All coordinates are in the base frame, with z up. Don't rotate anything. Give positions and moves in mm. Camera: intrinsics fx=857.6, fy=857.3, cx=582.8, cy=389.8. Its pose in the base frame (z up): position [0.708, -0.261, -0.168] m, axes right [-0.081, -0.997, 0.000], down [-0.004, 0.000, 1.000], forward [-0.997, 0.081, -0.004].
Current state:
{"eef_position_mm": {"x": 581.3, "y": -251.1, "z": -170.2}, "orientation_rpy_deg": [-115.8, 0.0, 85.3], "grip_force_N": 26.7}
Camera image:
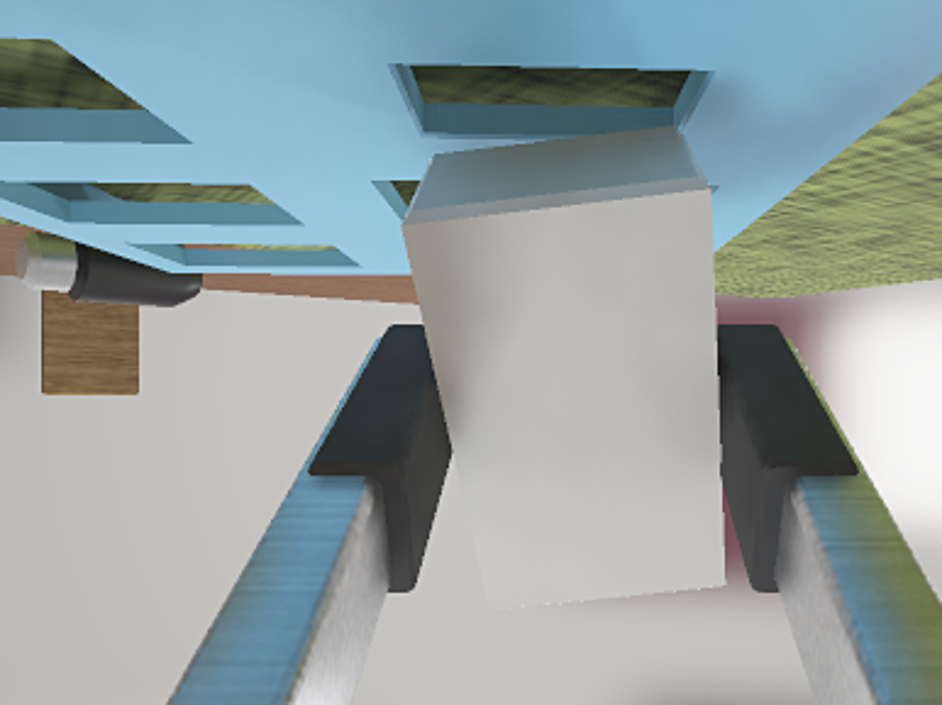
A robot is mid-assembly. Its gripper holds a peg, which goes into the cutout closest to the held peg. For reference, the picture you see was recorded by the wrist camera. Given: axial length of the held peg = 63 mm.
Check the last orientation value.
[-115.8, 0.0, 85.3]
